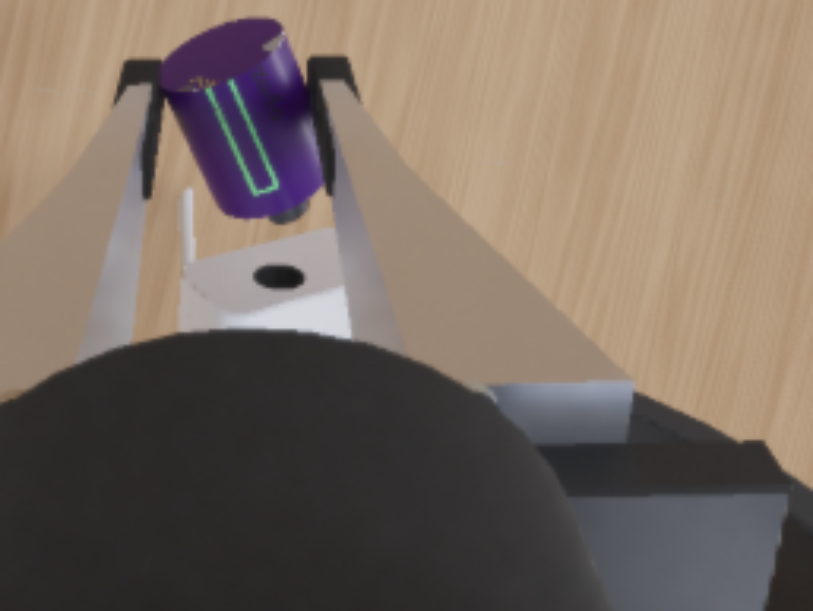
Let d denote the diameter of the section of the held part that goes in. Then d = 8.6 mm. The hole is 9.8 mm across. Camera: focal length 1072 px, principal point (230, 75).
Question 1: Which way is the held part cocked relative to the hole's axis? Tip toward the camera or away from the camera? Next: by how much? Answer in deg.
Away, 10°
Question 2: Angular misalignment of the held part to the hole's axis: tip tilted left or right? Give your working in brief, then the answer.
Tip at (289, 210)
30 mm back along its center line: (231, 79)
If it were straight, that would be at (297, 59)
The difference has a component of 64.4 px left
At about 5.6 px/mm, that's 64.4 / 5.6 = 11.5 mm
Its back end leans asin(11.5 / 30) = 23° that way, so its tip points right
Final answer: Right
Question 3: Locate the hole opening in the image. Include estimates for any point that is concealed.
(279, 276)
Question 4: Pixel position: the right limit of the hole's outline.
(304, 278)
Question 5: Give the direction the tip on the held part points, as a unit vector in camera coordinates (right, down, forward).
[0.37, 0.83, 0.43]
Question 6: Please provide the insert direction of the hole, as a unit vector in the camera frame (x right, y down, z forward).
[-0.03, 0.95, 0.32]
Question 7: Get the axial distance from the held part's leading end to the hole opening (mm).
15.4 mm
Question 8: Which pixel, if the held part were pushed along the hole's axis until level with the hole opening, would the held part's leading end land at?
(285, 282)
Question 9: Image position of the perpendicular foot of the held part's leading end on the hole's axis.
(283, 205)
